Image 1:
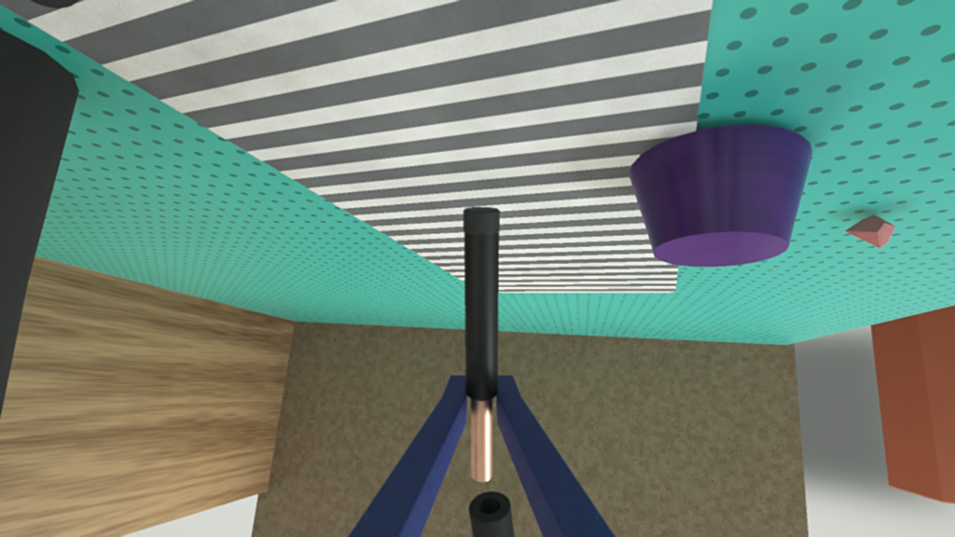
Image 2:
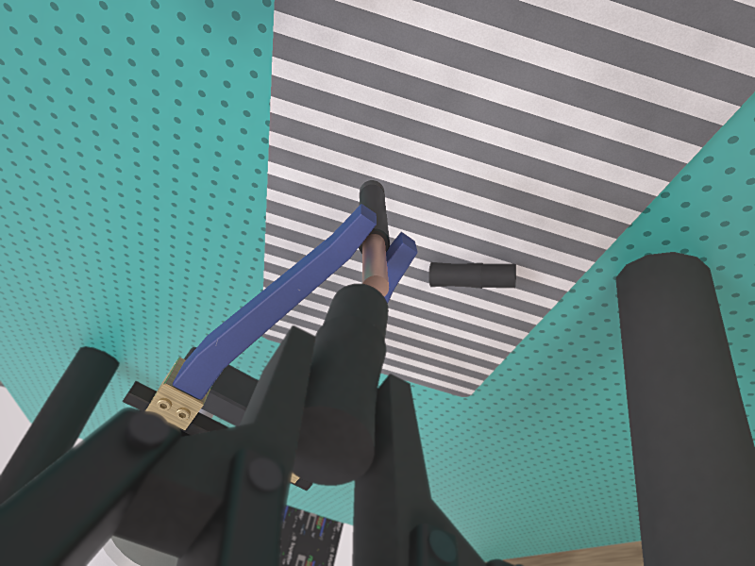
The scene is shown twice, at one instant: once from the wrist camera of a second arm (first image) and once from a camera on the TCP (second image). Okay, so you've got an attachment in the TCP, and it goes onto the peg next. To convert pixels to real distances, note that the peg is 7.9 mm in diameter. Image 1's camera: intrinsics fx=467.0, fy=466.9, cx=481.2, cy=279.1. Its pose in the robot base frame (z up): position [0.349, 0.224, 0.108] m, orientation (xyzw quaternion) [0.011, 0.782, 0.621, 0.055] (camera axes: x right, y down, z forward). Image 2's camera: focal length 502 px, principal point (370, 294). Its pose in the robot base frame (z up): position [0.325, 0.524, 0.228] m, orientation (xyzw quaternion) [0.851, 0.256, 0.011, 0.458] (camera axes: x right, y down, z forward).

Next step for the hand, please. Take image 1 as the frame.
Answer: Tilt the attachment's rear end 7° left, pivoting on its leading end. Move the attachment 0.003 m left and 0.004 m to the far side. Then guide it straight on.
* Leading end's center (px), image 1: (489, 505)
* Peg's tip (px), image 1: (481, 474)
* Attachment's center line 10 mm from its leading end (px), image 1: (492, 527)
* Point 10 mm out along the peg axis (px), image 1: (481, 496)
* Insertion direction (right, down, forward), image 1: [0.00, -0.96, -0.27]
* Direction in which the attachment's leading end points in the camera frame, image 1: [-0.12, -0.96, -0.27]
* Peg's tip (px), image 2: (375, 287)
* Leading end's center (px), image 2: (359, 309)
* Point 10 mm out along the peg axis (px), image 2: (376, 304)
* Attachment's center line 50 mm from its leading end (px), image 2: (329, 426)
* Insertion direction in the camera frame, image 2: [-0.01, -0.46, 0.89]
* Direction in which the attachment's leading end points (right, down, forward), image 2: [0.09, -0.40, 0.91]
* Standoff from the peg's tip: 0.011 m
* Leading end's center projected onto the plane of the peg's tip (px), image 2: (360, 291)
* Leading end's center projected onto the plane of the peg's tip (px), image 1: (489, 481)

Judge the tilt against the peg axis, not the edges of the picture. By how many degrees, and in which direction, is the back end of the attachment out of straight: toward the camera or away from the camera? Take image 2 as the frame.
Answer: 4°, toward the camera

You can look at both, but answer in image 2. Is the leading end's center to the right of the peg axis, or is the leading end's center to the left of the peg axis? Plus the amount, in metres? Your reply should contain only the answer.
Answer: Left, 0.005 m

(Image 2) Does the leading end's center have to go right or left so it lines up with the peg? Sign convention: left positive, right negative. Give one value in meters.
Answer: -0.005
